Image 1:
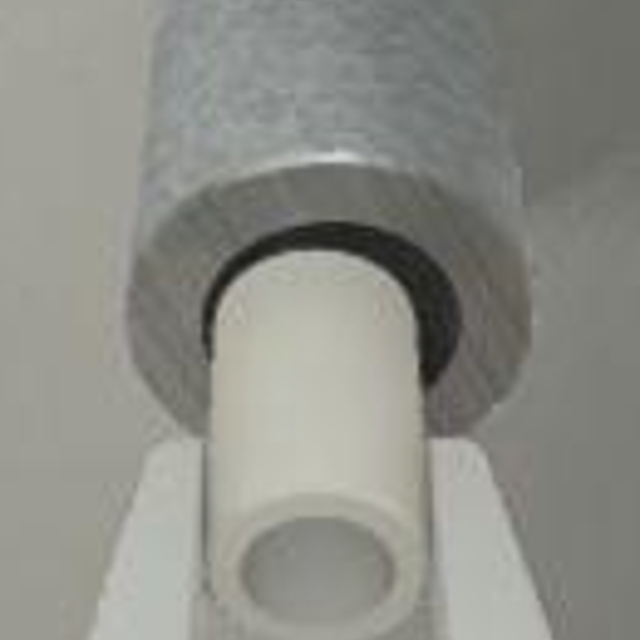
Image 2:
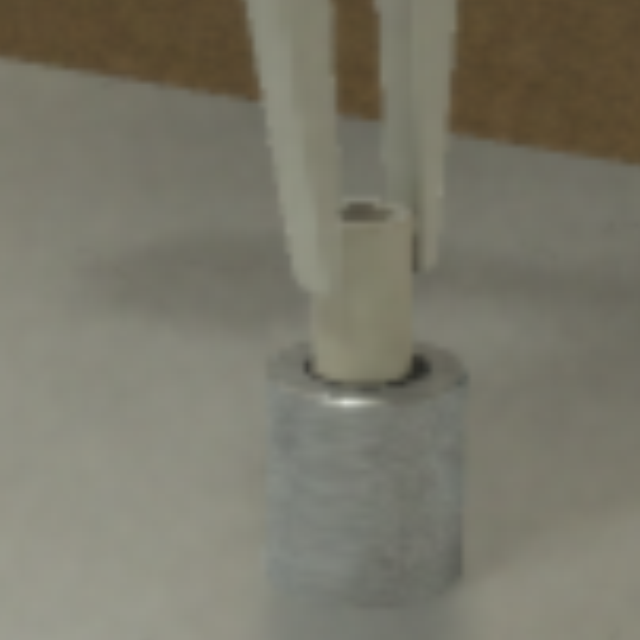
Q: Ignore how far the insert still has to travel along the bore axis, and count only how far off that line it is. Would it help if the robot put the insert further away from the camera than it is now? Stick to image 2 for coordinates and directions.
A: Yes
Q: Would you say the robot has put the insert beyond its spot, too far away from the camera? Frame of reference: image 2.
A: No
